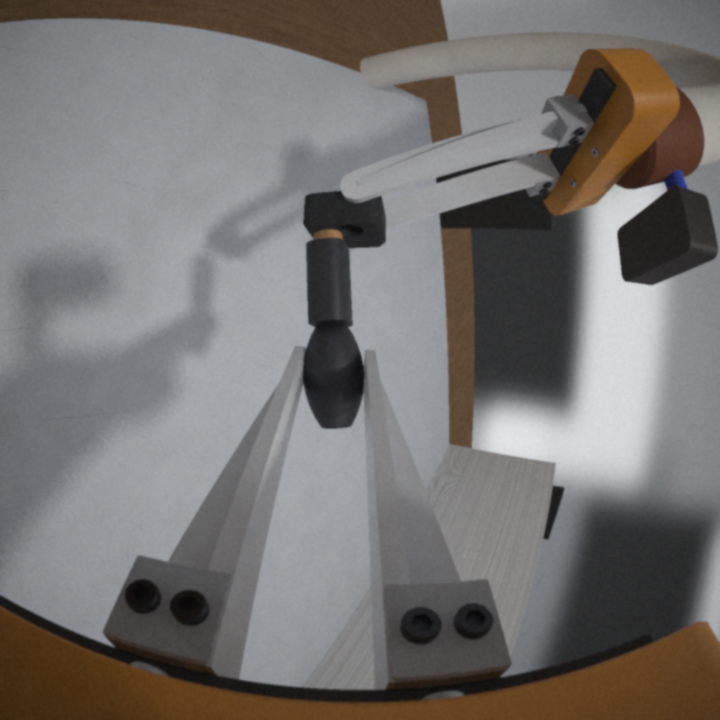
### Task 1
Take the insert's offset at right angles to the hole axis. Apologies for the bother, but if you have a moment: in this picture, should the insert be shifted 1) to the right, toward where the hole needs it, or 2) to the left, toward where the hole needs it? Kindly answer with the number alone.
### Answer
1
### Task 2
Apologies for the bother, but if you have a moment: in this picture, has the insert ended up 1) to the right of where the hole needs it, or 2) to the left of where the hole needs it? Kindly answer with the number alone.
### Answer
2
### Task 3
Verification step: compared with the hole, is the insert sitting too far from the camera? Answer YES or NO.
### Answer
NO
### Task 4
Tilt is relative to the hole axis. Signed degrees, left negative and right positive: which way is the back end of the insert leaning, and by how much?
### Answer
+4°
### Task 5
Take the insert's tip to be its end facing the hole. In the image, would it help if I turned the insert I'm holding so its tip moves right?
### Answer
Yes
